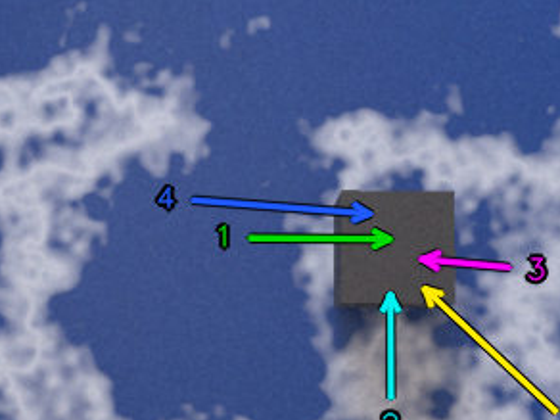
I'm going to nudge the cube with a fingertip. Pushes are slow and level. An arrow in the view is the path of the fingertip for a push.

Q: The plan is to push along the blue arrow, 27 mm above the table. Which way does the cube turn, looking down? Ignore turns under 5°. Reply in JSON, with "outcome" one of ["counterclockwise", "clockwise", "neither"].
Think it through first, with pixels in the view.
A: The push goes from (193, 200) to (369, 213).
In the view, it goes mostly right.
The center of mass is at (391, 251). Projected to the push's height, it's at (395, 248).
The push's line passes above the center of mass.
Pushing right, above the center of mass, turns it clockwise.
Answer: {"outcome": "clockwise"}
